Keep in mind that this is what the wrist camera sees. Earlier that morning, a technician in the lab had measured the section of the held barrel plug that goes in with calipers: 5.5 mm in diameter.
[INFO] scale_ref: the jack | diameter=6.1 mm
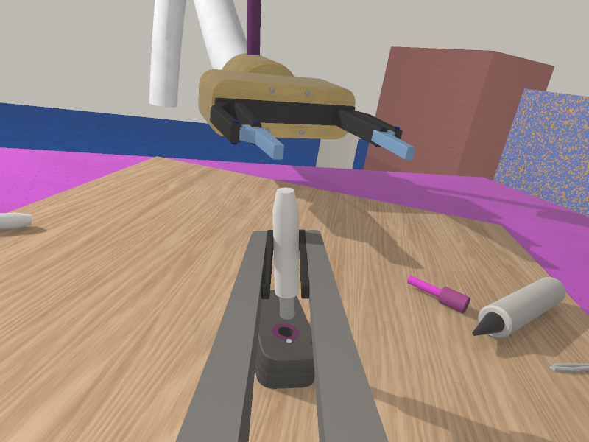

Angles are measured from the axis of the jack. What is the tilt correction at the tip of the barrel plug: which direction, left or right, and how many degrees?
Left, 9°

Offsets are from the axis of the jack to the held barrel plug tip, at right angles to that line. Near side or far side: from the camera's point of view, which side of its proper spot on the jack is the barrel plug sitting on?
Near side

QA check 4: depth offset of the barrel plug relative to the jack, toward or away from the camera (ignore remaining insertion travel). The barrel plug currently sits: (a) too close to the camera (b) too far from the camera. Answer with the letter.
a

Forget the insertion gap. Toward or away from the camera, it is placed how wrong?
Too much toward the camera

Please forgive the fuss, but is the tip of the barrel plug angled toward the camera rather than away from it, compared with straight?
No
